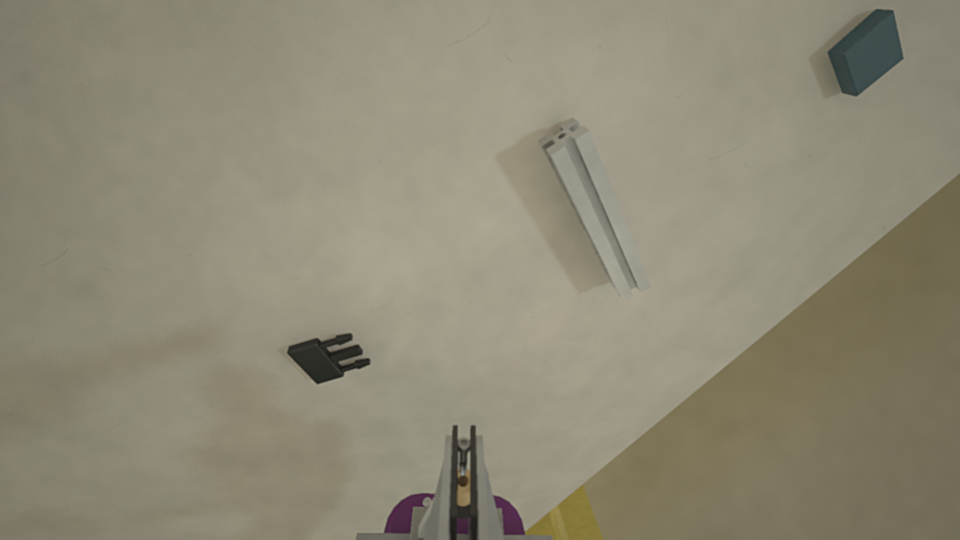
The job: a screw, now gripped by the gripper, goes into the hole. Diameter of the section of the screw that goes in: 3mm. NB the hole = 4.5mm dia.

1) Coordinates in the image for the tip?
x=462, y=471
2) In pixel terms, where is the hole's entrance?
x=463, y=480
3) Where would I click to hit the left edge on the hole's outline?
x=457, y=480
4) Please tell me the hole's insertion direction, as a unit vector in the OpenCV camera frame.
[-0.01, 0.79, 0.61]
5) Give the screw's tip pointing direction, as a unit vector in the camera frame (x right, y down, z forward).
[-0.03, 0.84, 0.55]
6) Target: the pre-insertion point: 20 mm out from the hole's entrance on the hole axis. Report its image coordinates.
x=463, y=457
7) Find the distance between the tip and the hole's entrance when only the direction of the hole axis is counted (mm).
12 mm
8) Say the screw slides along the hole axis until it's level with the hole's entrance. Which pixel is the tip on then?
x=462, y=484
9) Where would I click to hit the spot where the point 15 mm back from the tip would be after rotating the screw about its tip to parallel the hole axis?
x=462, y=452
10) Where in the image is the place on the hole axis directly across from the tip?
x=463, y=467
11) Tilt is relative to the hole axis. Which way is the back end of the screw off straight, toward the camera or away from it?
Away from the camera, by 4°.
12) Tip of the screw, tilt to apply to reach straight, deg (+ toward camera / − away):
-4°
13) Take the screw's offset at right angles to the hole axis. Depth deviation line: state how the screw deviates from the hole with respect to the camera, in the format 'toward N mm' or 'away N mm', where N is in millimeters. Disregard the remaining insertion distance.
toward 1 mm
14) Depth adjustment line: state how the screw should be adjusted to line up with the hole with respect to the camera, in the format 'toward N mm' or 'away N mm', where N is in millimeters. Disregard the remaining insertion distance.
away 1 mm
